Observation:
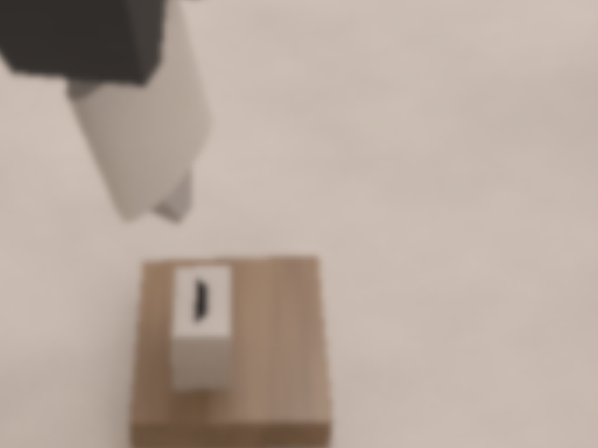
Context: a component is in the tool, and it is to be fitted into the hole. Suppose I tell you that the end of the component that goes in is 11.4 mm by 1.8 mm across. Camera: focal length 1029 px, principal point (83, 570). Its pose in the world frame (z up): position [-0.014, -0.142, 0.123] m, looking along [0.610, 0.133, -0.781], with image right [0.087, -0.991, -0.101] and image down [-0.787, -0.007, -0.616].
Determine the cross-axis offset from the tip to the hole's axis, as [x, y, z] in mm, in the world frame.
[-0.1, -2.2, 0.0]
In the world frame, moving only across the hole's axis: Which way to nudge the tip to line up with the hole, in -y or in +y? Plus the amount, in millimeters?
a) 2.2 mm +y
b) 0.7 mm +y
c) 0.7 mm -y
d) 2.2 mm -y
d
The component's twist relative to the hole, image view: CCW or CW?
CW
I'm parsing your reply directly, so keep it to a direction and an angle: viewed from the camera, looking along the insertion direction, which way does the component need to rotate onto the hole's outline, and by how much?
counterclockwise 31°
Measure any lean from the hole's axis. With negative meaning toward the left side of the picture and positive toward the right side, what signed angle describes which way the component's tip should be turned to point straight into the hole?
-15°
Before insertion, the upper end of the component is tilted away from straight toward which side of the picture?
Left
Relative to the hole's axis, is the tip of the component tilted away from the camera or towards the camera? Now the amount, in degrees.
Away, 8 deg
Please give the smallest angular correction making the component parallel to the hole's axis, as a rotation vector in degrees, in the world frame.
[14, 8, 0]
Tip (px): (185, 213)
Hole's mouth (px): (201, 300)
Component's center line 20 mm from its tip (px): (144, 101)
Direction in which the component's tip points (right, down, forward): [0.36, 0.48, 0.80]
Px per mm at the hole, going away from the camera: 3.9
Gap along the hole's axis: 15.9 mm
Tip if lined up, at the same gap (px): (200, 213)
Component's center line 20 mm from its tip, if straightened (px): (181, 83)
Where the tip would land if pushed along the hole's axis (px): (187, 300)
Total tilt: 17 deg
